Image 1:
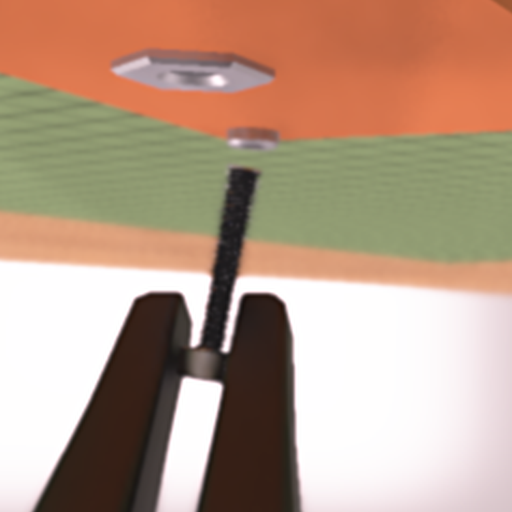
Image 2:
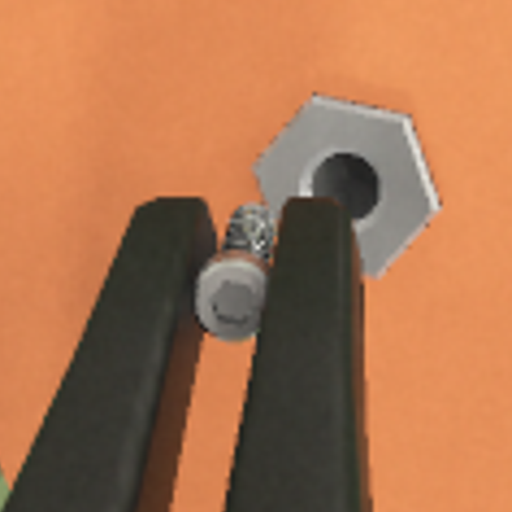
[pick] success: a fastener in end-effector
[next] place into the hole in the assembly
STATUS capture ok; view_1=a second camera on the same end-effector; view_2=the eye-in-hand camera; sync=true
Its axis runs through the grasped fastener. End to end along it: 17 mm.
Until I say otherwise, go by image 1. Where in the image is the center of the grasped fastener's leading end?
[245, 167]
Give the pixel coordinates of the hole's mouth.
[193, 78]
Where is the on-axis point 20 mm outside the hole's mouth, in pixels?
[189, 330]
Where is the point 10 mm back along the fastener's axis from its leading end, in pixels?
[221, 291]
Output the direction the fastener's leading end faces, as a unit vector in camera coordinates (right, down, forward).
[0.19, -0.98, -0.02]
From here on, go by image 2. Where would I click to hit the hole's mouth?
[343, 190]
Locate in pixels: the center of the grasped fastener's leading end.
[252, 225]
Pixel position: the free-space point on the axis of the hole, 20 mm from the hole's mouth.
[273, 278]
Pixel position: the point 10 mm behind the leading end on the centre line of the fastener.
[241, 268]
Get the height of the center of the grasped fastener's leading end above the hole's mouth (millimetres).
7
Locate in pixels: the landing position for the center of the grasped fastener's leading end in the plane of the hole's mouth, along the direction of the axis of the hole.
[278, 196]
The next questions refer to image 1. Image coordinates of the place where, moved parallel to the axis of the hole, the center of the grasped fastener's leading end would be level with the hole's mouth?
[246, 78]
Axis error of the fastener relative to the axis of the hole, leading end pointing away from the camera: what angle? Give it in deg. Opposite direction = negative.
-3.4
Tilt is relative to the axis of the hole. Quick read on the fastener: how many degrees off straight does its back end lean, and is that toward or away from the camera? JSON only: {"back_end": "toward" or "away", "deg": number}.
{"back_end": "away", "deg": 3.4}
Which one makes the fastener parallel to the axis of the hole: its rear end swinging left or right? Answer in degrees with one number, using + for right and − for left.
9.6
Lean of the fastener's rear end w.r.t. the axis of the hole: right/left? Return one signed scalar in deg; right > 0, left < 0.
-9.6
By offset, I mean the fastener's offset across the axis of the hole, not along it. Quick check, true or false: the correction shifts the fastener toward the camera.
False
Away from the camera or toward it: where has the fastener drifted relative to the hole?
Toward it
